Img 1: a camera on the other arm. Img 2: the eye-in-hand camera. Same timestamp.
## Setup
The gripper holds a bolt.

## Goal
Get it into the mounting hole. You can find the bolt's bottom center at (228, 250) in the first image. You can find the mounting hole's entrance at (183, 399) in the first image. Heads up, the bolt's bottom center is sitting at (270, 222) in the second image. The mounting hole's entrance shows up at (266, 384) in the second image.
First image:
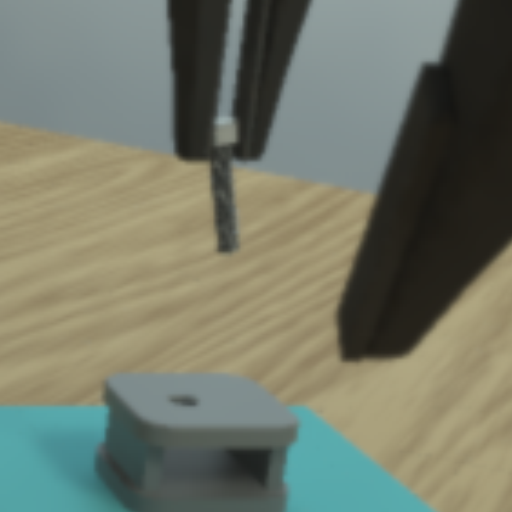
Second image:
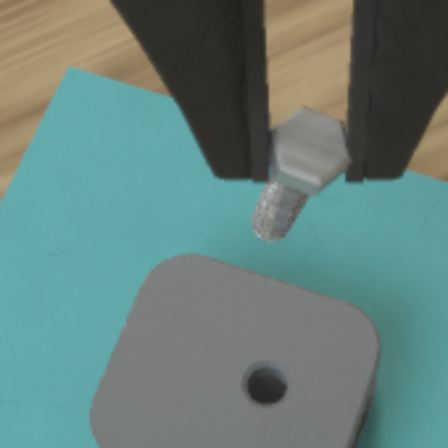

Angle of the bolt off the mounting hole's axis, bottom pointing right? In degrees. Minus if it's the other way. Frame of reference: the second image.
-10
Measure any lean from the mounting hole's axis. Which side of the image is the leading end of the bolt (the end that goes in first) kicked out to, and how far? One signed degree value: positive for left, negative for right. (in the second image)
10°
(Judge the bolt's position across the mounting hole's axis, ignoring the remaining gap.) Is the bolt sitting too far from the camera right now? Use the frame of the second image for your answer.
Yes
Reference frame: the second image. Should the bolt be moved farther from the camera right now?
No
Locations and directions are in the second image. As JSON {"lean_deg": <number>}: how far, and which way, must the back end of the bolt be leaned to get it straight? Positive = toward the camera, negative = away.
{"lean_deg": -8}
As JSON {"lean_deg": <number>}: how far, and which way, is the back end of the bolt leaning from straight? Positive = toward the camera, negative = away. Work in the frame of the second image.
{"lean_deg": 8}
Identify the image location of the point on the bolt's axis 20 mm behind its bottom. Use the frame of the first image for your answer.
(217, 129)
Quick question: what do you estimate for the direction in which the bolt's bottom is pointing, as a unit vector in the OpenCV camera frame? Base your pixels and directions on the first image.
[0.11, 0.96, 0.26]
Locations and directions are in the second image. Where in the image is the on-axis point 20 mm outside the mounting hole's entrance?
(261, 321)
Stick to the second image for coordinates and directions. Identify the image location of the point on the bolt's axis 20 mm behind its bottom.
(309, 149)
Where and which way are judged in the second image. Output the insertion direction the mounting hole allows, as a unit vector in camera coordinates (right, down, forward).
[-0.03, 0.51, 0.86]
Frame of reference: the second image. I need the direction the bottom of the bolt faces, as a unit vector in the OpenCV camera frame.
[-0.22, 0.39, 0.89]
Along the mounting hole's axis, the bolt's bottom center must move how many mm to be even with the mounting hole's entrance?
28 mm
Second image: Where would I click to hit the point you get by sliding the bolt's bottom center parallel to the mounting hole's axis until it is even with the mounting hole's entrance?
(276, 325)
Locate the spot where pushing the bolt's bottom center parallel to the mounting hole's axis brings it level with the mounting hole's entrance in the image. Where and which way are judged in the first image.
(206, 414)
